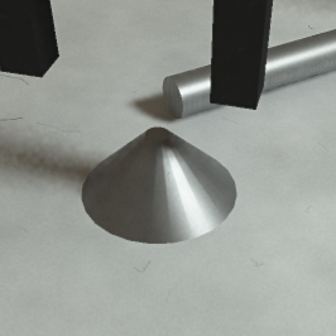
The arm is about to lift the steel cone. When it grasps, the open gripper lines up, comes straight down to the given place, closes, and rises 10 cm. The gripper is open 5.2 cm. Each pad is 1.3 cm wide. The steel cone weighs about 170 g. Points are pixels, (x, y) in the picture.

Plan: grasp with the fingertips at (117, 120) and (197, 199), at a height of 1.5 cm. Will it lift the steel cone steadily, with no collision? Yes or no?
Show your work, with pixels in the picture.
Way in: clear.
The fingers overlap it by 0.8 cm from their tips.
They meet a corner or a slope.
That's too steep for friction to hold.
Answer: No
